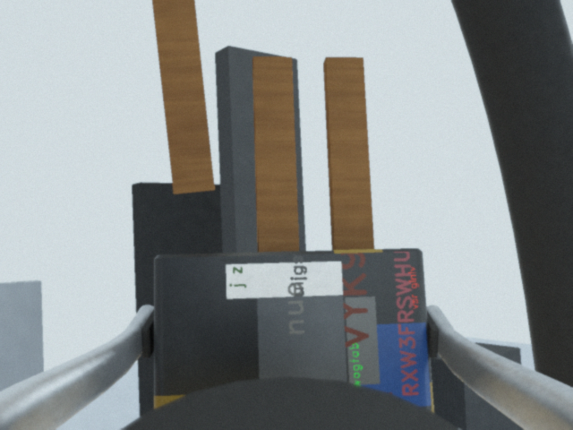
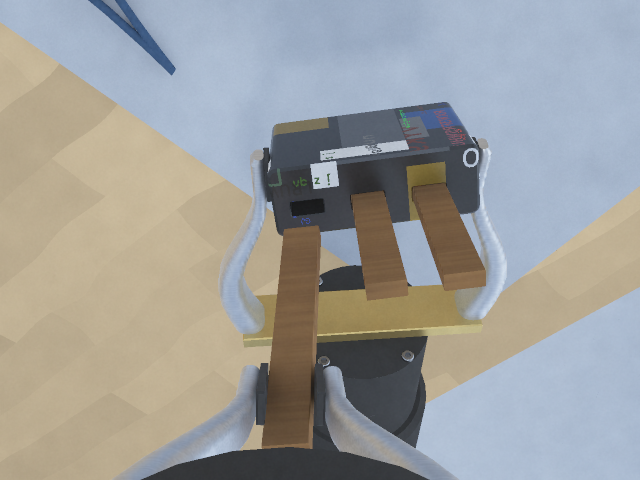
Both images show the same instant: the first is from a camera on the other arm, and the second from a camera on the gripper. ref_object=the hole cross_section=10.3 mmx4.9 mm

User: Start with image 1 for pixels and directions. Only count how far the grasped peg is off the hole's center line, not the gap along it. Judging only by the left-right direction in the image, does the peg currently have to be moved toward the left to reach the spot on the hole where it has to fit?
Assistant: No
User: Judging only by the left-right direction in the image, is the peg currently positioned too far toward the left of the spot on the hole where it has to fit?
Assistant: Yes
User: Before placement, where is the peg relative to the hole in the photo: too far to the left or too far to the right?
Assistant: It's too far to the left.
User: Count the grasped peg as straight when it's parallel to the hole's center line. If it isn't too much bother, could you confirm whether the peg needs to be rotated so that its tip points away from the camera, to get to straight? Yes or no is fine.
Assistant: No
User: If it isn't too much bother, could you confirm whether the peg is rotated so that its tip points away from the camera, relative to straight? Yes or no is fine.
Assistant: Yes
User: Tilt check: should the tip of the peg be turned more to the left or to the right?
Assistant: left
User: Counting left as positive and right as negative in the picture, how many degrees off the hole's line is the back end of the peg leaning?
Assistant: 5.5°
